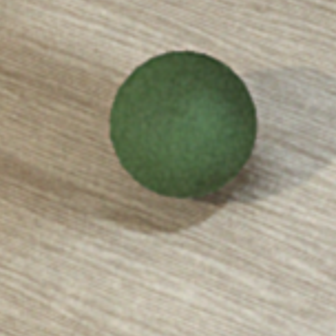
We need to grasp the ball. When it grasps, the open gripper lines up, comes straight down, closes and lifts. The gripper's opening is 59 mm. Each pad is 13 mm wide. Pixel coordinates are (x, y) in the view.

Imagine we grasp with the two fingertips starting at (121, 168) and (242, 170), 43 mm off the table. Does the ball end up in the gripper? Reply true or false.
false
